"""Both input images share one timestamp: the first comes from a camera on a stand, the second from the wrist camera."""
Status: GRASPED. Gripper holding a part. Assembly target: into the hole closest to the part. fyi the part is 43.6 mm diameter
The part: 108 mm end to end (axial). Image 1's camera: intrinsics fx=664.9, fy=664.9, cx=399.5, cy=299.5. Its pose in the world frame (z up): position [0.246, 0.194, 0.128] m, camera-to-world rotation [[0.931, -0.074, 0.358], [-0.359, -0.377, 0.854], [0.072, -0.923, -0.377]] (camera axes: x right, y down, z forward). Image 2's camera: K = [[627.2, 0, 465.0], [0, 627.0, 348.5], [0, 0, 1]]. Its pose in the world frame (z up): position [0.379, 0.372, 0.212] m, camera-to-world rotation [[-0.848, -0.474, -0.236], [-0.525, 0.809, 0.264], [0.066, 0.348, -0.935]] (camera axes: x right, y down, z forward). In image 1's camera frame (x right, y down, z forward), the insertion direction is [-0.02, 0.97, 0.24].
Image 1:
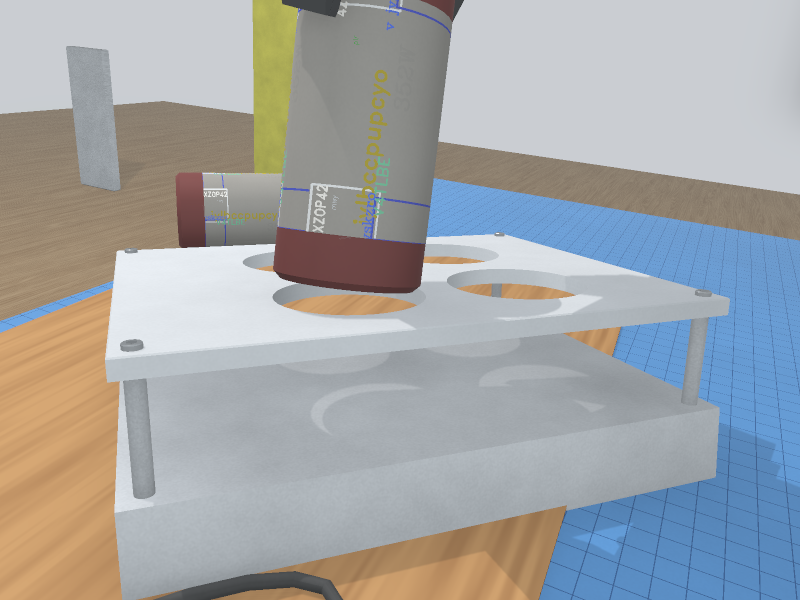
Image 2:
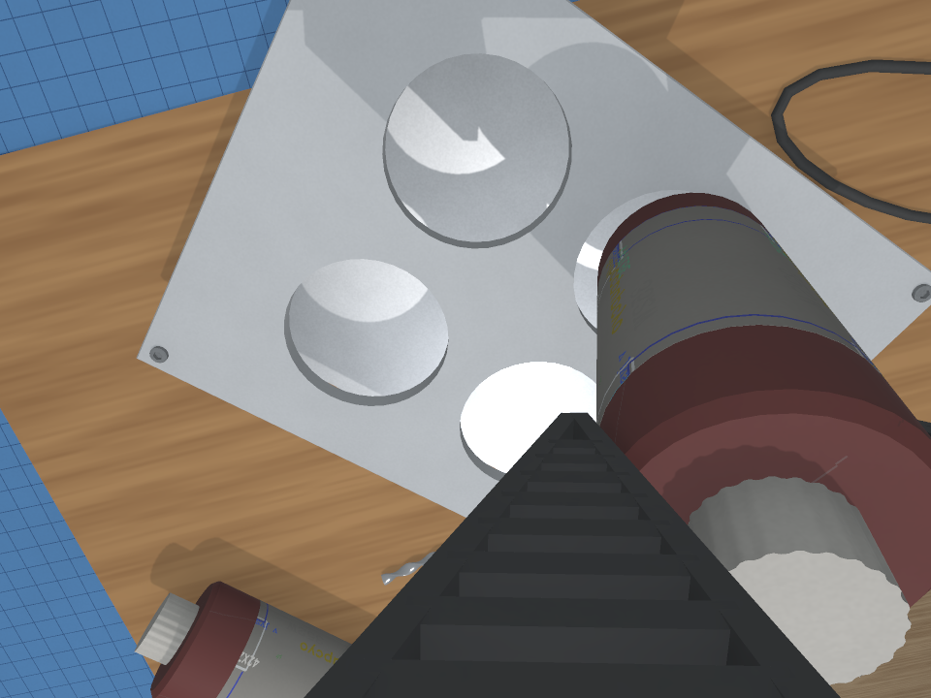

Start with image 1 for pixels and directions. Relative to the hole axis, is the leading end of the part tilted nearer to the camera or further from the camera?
Nearer
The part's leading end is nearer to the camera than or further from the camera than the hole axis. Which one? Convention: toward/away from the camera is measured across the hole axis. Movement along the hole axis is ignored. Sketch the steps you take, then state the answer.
Image 1: leading end at (346, 283), hole at (349, 294)
Image 2: leading end at (683, 274), hole at (660, 276)
Let g be the gap along the axis, d the offset away from image 1's camera, and s the offset to the right in image 1
s ≈ -0.9 mm
In image 1 it looks 3.4 mm out along the axis: 0.97 g + 0.24 d = 3.4
In image 2 it looks 4.8 mm across the axis (right is positive): -1.0 d - 0.03 s = 4.8
Solving: g = 4.7 mm, d = -4.8 mm
Answer: Nearer
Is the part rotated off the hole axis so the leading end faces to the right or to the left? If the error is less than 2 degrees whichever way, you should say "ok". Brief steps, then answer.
Leading end at (346, 283)
50 mm back along its center line: (365, 111)
If it were straight, that would be at (346, 108)
The difference has a component of 19.4 px to the right
At about 3.54 px/mm, that's 19.4 / 3.54 = 5.5 mm
Its back end leans asin(5.5 / 50) = 6° that way, so its leading end points to the left
Answer: Left
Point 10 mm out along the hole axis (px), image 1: (349, 262)
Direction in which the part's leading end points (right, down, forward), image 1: [-0.12, 0.99, 0.11]
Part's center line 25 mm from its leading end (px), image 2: (696, 314)
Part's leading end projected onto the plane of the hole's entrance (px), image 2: (678, 268)
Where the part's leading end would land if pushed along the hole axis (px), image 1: (346, 298)
